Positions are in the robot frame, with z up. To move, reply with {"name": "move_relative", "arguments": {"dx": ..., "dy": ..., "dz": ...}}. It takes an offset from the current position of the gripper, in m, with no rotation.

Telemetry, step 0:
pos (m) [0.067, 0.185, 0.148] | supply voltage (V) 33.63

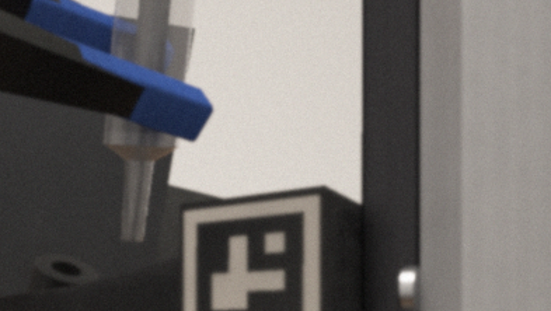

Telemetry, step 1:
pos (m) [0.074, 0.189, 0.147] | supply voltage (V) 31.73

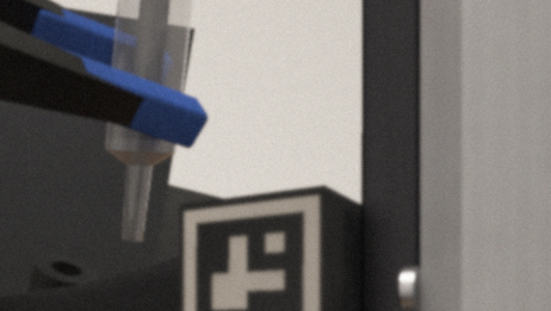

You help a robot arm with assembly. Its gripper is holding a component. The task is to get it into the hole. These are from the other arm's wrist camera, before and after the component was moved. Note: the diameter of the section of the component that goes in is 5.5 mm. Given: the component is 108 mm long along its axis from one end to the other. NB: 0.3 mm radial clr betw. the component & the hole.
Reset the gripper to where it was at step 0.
{"name": "move_relative", "arguments": {"dx": -0.007, "dy": -0.004, "dz": 0.001}}
